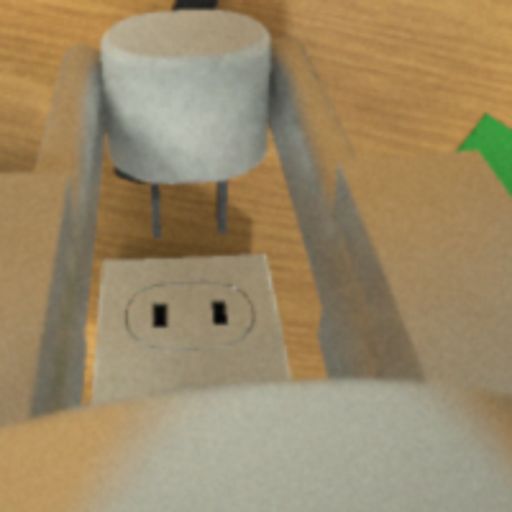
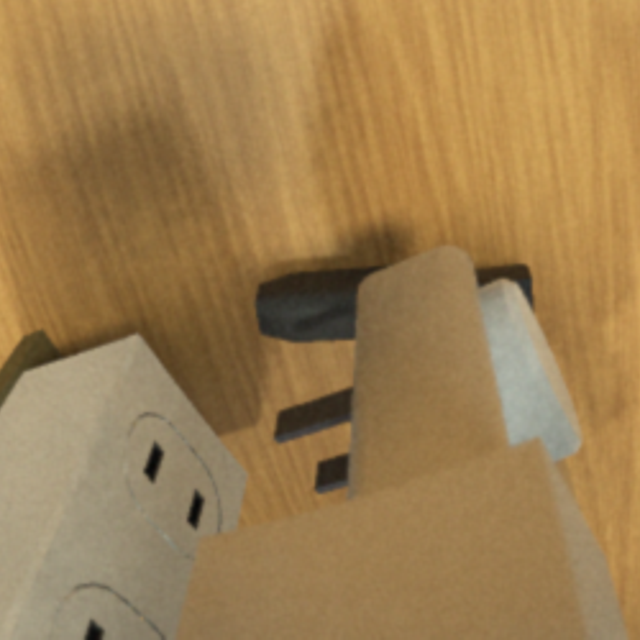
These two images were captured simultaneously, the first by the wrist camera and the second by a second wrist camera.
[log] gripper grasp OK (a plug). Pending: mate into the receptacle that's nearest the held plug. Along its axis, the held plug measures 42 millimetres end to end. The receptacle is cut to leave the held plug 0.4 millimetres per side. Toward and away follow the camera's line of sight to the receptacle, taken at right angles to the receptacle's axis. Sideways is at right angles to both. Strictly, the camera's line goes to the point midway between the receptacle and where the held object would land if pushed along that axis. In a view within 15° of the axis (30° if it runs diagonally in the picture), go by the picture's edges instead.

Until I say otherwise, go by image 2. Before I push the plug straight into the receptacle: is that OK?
Yes. It's lined up and straight, so slide it straight in.
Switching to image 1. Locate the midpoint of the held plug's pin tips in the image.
(189, 227)
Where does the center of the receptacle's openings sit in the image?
(189, 314)
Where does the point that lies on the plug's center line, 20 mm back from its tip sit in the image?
(187, 140)
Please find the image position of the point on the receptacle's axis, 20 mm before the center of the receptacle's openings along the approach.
(189, 241)
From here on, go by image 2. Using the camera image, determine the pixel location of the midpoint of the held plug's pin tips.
(296, 454)
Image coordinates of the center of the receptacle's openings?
(175, 486)
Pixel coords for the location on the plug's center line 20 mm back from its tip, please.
(413, 416)
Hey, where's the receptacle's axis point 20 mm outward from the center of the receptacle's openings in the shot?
(277, 459)
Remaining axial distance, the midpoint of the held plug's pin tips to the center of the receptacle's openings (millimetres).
23.4 mm
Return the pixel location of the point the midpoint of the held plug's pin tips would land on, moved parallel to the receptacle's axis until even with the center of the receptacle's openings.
(175, 486)
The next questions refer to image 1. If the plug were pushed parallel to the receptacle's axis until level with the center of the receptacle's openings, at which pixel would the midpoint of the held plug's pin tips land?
(189, 314)
